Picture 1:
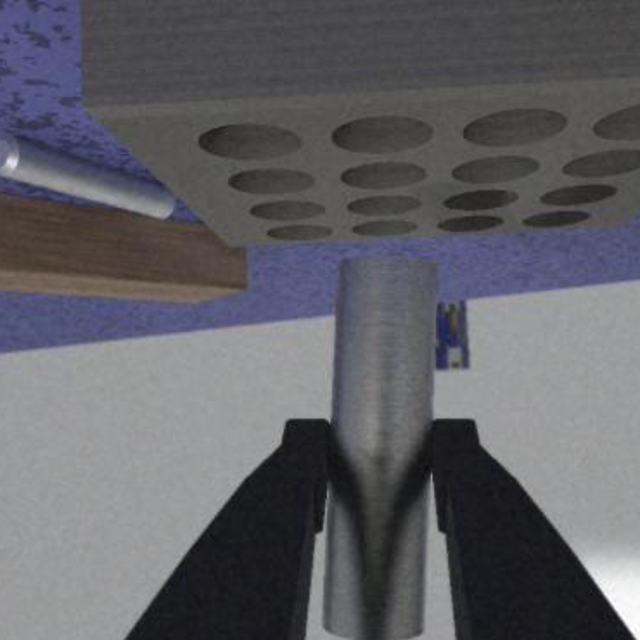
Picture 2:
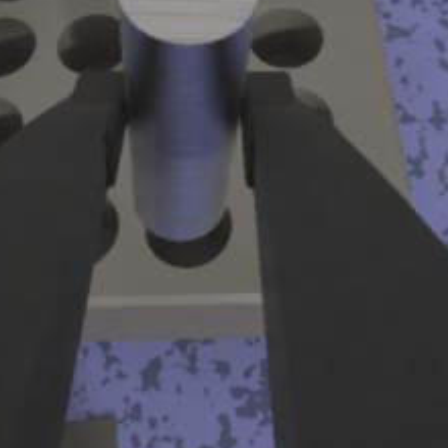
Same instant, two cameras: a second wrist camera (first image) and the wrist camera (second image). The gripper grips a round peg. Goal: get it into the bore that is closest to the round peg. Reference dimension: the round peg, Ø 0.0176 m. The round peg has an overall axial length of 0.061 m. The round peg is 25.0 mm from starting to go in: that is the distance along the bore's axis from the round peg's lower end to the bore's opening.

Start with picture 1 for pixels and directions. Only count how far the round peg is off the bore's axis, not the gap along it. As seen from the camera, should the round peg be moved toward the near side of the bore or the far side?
far
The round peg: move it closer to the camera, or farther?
Farther
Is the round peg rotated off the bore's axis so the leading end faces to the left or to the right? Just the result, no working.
right
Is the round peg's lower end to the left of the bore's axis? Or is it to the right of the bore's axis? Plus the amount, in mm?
0 mm
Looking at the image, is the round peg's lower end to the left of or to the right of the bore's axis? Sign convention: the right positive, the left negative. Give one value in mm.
0
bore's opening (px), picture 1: (382, 136)
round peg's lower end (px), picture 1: (387, 265)
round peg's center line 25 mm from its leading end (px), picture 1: (382, 409)
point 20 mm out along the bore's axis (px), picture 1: (387, 243)
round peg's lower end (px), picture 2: (180, 194)
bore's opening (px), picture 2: (187, 224)
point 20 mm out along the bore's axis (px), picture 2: (181, 183)
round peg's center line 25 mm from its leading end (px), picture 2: (182, 128)
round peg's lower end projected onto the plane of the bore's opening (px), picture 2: (189, 246)
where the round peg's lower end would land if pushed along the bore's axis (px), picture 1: (380, 126)
